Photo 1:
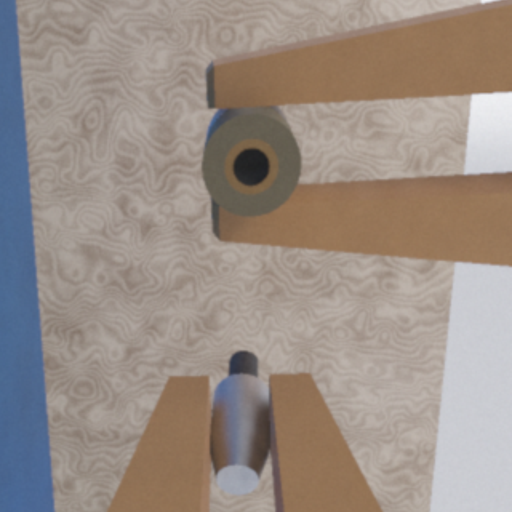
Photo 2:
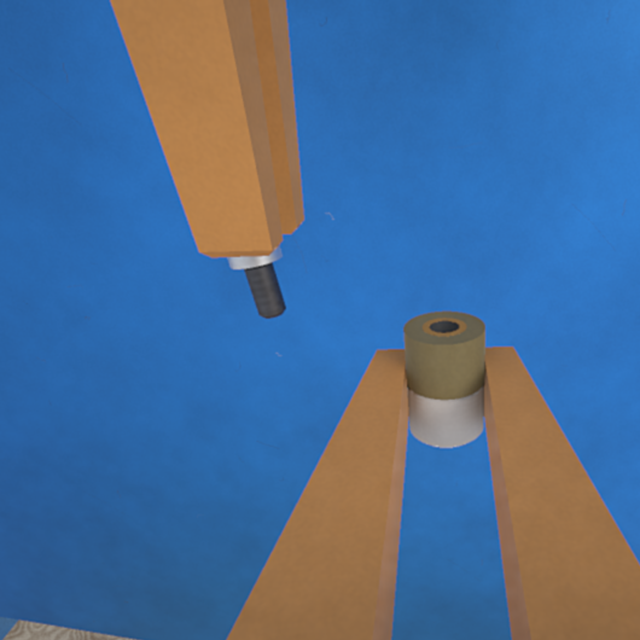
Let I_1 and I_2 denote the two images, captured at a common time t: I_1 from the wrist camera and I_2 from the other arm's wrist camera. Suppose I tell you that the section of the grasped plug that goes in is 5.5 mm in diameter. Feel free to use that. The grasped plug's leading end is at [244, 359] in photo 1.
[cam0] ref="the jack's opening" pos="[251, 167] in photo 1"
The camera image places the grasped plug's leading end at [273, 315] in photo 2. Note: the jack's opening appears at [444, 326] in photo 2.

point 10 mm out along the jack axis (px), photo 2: [443, 278]
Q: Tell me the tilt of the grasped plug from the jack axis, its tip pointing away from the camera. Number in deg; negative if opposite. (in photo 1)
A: -7.6
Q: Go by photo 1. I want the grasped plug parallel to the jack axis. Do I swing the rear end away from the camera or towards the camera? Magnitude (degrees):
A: towards, 7.6°
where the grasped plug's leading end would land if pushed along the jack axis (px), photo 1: [243, 353]
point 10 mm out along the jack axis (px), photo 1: [253, 181]
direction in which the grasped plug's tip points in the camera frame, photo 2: [0.16, 0.89, 0.42]
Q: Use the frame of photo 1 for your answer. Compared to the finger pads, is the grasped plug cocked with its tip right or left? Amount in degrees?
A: right, 2.9°
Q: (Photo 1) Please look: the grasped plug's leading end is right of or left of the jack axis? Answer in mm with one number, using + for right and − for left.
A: -3.3
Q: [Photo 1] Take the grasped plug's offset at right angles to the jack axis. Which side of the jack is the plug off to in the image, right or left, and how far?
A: Left, 3.3 mm
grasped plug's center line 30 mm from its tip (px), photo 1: [237, 474]
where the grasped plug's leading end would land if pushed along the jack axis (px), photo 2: [276, 327]
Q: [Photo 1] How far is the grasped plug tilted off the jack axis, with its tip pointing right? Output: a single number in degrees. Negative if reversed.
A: 3.2
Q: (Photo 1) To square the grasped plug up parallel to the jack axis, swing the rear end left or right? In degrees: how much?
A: right, 3.2°
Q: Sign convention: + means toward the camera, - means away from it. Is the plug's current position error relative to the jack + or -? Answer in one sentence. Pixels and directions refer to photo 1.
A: The error is -.
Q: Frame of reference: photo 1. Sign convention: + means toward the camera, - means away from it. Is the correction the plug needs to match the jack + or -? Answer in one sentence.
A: The correction is +.
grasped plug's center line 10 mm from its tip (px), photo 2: [258, 266]
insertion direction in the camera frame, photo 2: [0.03, 0.88, 0.47]
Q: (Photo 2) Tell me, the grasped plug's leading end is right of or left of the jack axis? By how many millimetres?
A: left, 33.2 mm
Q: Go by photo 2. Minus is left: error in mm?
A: -33.2 mm
